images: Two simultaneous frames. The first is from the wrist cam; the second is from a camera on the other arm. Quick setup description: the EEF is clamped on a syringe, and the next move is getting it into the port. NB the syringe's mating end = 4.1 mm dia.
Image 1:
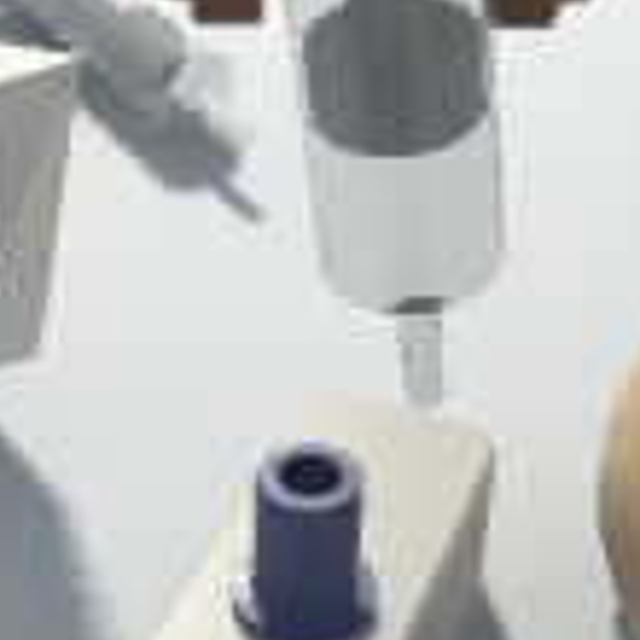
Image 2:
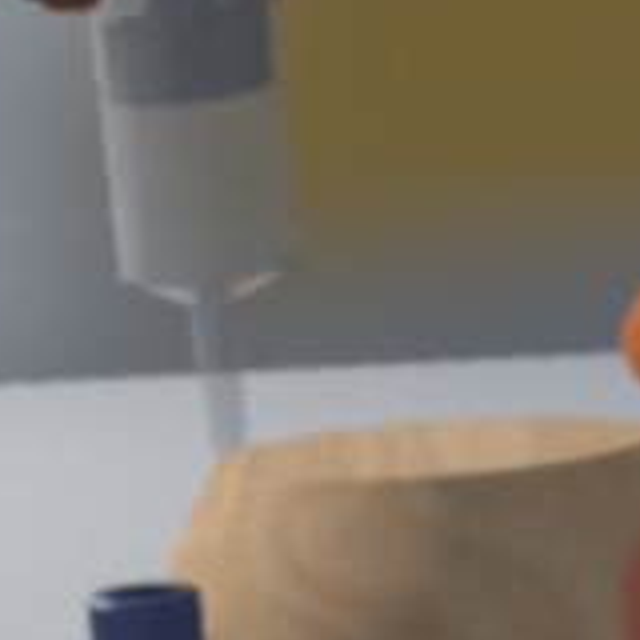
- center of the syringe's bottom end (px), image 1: (425, 396)
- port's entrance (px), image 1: (309, 475)
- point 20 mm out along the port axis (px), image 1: (318, 297)
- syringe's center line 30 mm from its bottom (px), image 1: (399, 116)
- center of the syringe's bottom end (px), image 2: (228, 448)
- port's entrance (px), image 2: (143, 591)
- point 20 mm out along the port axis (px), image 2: (124, 362)
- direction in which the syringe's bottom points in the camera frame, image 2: [0.13, 0.91, 0.39]
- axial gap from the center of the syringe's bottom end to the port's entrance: 11.2 mm
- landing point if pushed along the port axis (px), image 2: (238, 573)
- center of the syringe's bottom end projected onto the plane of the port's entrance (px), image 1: (416, 493)

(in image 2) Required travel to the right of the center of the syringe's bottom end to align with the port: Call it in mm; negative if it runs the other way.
-8.4

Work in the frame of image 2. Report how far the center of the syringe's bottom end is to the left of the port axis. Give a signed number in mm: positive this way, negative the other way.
-8.4

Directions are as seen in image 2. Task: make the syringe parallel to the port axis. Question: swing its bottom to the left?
yes

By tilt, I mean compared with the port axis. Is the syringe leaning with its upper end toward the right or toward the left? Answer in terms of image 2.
Its upper end is leaning toward the left.

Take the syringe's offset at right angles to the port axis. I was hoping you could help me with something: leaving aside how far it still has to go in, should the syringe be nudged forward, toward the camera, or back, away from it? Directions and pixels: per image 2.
forward

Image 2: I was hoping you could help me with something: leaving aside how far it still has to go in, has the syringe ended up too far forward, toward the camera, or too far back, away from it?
back

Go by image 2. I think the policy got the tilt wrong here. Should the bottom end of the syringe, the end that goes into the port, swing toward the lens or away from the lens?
toward

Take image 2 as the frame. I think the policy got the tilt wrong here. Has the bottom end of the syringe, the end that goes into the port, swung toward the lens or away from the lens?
away
